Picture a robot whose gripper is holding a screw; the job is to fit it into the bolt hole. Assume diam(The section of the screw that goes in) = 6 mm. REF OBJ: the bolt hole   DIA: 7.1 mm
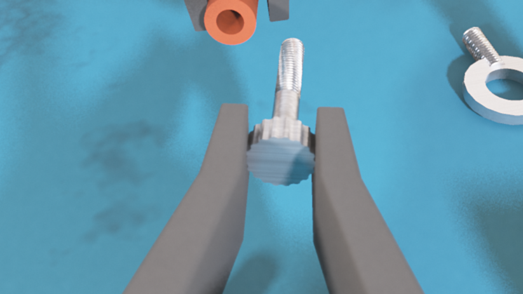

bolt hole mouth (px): [230, 22]
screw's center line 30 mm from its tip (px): [283, 129]
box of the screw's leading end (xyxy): [281, 37, 304, 57]
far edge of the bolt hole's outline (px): [229, 34]
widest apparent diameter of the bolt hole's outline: 28 px
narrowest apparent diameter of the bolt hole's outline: 25 px
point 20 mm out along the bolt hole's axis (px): [222, 66]
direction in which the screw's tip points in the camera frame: [0.07, -0.72, 0.69]
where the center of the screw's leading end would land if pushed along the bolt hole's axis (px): [292, 34]

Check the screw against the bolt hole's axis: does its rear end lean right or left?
left

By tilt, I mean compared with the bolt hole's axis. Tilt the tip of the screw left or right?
Left

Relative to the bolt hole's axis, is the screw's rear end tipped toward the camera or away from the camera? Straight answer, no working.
away

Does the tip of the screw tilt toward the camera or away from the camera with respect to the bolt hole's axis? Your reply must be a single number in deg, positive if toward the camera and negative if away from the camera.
3

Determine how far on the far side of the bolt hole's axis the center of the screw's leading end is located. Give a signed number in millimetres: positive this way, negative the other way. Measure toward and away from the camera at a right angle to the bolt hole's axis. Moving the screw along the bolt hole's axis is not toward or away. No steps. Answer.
1.6

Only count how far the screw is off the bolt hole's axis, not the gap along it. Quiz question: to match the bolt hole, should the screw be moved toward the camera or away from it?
Toward it
